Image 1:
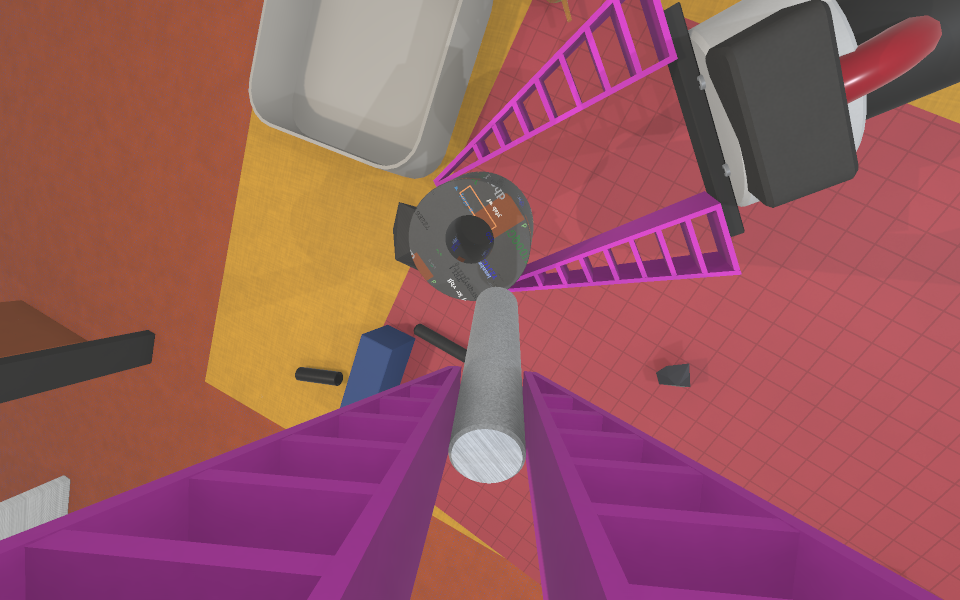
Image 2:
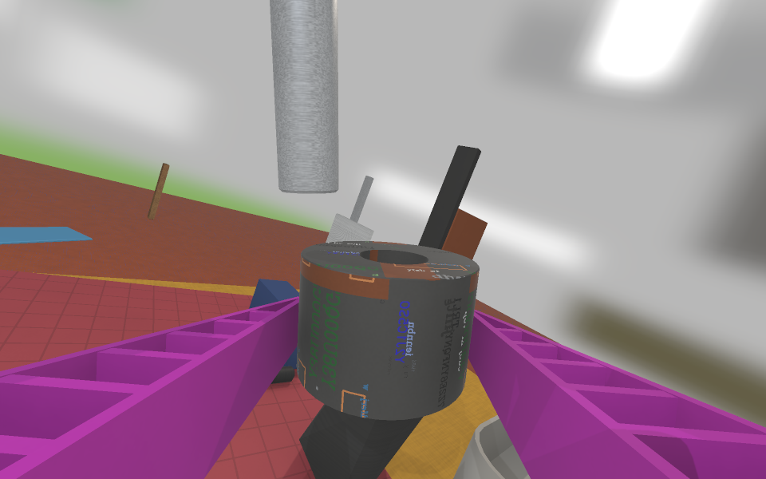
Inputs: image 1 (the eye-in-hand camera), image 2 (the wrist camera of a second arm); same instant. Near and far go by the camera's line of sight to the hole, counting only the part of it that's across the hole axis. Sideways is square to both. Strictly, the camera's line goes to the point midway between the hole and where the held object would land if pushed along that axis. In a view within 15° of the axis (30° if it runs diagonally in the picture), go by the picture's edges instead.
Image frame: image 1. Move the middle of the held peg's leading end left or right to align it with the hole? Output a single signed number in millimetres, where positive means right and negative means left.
-23
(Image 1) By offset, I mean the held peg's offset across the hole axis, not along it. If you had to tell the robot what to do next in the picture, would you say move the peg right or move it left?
I'd say move it left.
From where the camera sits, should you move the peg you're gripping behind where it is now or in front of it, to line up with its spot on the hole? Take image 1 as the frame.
In front
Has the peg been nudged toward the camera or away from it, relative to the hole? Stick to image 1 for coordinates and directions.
Away from it
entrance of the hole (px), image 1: [469, 239]
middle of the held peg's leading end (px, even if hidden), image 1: [496, 305]
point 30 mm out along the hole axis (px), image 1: [455, 259]
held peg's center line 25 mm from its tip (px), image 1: [494, 333]
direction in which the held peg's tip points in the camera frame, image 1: [0.07, -0.40, 0.92]
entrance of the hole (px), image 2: [393, 256]
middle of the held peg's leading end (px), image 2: [309, 191]
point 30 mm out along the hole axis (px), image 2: [401, 161]
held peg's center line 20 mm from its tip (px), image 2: [307, 122]
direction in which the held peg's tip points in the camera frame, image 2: [-0.02, 0.97, 0.22]
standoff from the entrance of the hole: 19 mm
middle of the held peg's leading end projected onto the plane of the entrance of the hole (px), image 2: [307, 250]
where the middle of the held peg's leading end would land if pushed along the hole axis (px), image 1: [501, 289]
